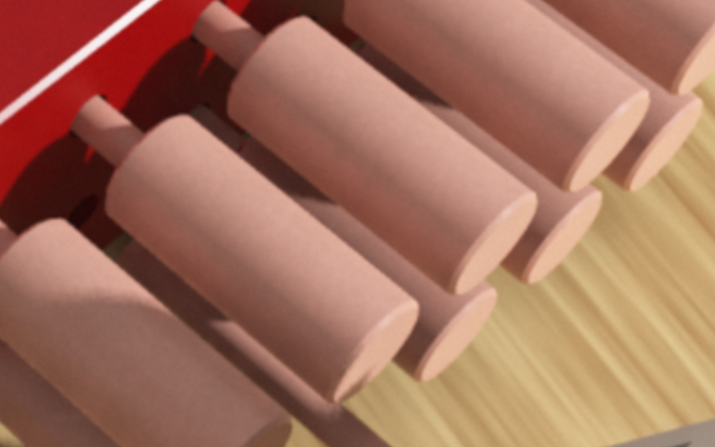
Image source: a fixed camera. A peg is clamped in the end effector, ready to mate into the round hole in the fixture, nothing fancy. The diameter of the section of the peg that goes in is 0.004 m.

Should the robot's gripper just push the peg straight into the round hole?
Yes. It's lined up and straight, so push it straight in.
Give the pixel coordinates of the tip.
(131, 251)
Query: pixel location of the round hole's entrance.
(81, 213)
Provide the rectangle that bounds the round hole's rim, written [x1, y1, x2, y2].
[64, 193, 99, 233]
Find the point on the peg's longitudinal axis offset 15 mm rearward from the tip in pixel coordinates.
(241, 345)
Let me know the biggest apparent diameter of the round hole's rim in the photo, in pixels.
50 px
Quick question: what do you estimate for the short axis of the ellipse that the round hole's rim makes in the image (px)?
18 px
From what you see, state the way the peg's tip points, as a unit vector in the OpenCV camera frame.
[-0.69, -0.64, 0.33]
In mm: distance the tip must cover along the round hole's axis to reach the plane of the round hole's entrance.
7 mm
